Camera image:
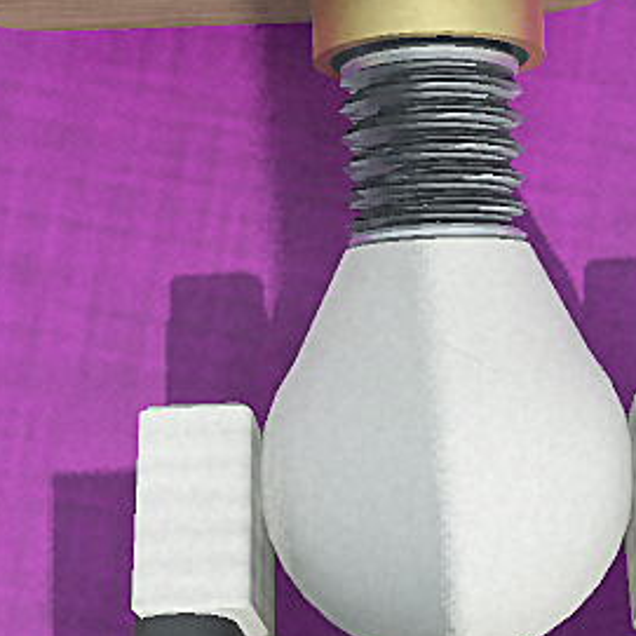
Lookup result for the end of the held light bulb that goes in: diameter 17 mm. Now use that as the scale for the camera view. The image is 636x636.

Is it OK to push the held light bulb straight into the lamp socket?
Yes. It's lined up and straight, so push it straight in.
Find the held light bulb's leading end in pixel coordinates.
[429, 63]
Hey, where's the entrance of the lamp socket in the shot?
[429, 61]
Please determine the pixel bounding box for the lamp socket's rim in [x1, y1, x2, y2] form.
[330, 35, 528, 84]
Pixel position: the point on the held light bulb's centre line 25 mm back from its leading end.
[441, 336]
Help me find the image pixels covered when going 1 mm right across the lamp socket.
10.9
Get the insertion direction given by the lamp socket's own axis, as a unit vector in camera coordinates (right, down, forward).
[-0.04, -1.00, -0.01]
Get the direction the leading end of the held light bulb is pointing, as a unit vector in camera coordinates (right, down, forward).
[-0.04, -1.00, -0.01]
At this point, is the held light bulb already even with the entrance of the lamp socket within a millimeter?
Yes
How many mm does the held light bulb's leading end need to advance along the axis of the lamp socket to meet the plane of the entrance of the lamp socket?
0.2 mm
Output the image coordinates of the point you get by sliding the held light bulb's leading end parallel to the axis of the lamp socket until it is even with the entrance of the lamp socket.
[429, 62]
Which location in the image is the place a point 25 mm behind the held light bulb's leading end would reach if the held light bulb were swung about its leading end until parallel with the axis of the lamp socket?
[441, 336]
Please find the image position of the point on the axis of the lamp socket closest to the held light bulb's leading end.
[429, 63]
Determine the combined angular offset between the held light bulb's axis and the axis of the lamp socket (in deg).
0
